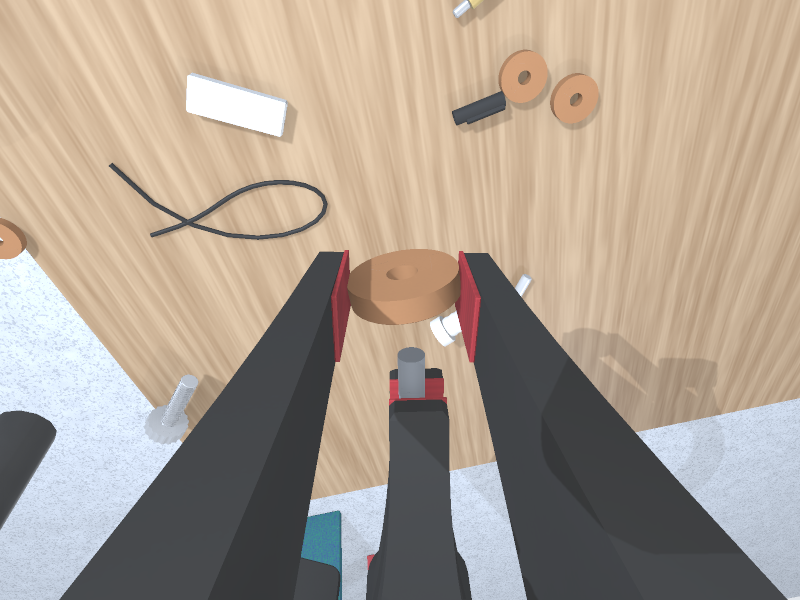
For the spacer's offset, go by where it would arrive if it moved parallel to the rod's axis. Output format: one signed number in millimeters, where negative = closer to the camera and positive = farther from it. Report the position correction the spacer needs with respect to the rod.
-4
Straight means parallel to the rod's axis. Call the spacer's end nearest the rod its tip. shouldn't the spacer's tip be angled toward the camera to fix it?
yes
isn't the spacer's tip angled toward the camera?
no
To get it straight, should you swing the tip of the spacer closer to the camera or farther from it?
closer
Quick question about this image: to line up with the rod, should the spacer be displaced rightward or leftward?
It should be displaced rightward.
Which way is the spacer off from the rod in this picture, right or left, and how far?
Left, 1 mm
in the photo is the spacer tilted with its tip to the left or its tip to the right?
right
